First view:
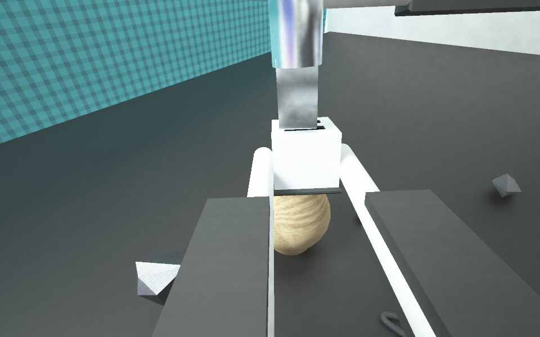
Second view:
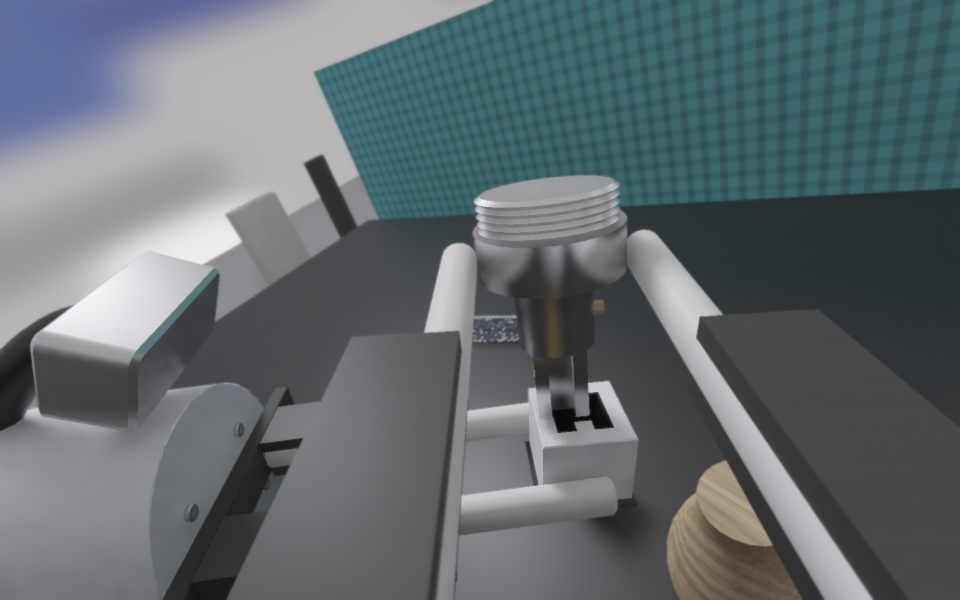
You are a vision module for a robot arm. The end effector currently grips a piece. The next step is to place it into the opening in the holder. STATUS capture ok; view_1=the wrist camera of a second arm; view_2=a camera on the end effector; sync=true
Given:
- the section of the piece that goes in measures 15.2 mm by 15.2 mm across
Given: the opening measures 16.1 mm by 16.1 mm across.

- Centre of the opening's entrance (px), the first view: (302, 125)
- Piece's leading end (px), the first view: (298, 123)
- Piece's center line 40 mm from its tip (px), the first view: (295, 15)
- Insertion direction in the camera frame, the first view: [0.06, 0.92, 0.40]
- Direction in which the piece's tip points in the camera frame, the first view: [0.07, 0.89, 0.46]
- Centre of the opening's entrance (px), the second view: (579, 411)
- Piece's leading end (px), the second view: (561, 402)
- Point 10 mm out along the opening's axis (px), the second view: (579, 385)
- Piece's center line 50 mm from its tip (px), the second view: (550, 257)
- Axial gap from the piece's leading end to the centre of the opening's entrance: 2.1 mm
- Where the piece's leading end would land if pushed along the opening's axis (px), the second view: (561, 407)
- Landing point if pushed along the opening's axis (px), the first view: (298, 128)

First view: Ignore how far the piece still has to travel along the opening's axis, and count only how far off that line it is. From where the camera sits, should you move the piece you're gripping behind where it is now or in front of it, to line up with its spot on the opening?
Behind

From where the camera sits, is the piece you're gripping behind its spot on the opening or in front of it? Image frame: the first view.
In front

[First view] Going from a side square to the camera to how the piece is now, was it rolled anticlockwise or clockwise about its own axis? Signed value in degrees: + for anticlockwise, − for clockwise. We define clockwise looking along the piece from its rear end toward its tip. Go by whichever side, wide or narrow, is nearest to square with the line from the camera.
0

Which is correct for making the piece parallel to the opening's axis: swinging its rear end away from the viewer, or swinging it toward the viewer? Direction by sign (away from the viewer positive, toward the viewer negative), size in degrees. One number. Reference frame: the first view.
+4

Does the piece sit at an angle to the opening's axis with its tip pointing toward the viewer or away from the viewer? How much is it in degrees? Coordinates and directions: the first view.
Away, 4°

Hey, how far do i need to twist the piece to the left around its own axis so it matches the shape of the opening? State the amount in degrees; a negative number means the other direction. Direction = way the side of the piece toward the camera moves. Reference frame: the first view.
-5

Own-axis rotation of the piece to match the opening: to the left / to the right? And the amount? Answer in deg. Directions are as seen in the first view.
Right, 5°

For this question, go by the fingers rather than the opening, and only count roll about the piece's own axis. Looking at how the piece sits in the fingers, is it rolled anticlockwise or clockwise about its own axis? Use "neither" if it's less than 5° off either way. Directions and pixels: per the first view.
neither

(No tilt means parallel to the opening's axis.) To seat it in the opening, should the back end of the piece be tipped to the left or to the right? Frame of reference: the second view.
right

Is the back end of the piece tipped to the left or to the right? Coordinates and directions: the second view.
left
